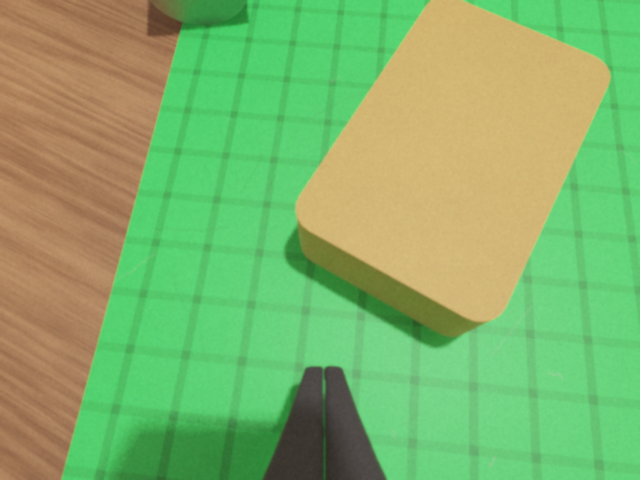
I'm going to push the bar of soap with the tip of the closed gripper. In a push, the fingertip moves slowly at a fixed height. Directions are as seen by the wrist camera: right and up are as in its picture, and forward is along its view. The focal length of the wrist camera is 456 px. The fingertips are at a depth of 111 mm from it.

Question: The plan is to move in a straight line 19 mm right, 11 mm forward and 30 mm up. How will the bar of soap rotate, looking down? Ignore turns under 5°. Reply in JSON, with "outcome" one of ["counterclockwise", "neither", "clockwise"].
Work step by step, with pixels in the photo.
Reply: The push goes from [323, 377] to [395, 252].
In the photo, it goes mostly up.
The center of mass is at [448, 160]. Projected to the push's height, it's at [456, 146].
The push's line passes through the center of mass.
Pushing up, through the center of mass, slides it with almost no turn.
Answer: {"outcome": "neither"}
